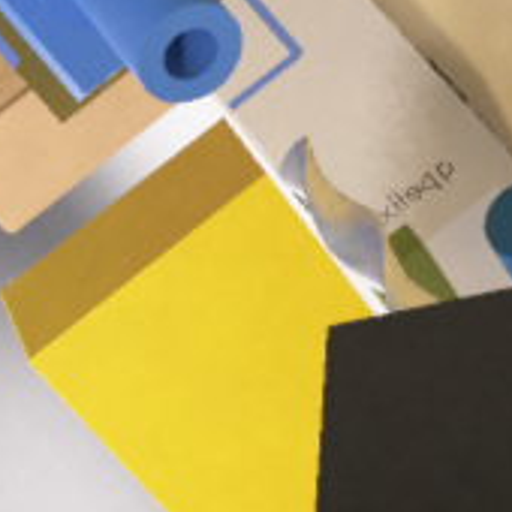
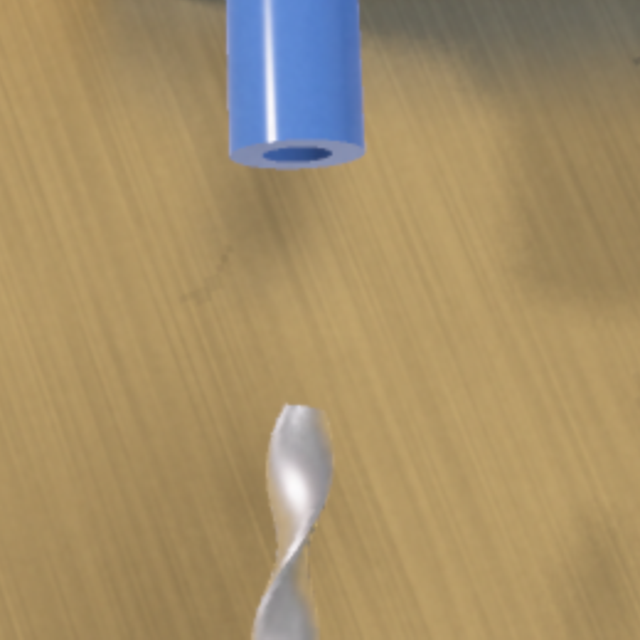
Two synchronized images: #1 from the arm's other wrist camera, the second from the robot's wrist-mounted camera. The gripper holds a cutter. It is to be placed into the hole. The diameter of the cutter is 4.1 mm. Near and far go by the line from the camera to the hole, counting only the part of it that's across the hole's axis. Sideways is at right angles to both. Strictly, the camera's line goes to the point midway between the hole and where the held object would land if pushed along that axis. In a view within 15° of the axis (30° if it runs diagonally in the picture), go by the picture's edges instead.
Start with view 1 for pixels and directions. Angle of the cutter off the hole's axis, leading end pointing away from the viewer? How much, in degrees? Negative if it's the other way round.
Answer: -7

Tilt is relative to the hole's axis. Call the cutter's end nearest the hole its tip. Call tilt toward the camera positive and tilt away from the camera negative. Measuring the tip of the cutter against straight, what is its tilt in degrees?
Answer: +7°

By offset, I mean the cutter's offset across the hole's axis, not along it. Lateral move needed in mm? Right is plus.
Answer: -0.8 mm

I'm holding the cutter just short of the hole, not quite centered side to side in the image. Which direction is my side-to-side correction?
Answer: Leftward.
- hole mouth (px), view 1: (190, 54)
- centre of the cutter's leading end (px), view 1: (293, 159)
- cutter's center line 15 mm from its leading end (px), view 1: (407, 298)
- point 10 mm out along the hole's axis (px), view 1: (250, 125)
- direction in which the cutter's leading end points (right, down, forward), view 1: [-0.54, -0.64, 0.54]
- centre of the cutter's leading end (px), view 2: (305, 408)
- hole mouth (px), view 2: (297, 154)
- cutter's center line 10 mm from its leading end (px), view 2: (290, 581)
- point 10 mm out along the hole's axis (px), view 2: (302, 315)
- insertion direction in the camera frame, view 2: [-0.04, -0.96, 0.27]
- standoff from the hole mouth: 0.0155 m
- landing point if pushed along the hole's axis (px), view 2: (296, 157)
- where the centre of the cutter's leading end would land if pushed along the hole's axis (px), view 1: (199, 47)

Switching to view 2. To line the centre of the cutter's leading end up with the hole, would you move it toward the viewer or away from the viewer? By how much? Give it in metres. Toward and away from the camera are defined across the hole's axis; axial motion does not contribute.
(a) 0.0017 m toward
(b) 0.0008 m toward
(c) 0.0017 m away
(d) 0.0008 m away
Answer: b

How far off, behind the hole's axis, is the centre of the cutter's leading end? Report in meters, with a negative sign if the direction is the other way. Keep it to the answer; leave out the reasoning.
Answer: 0.0008
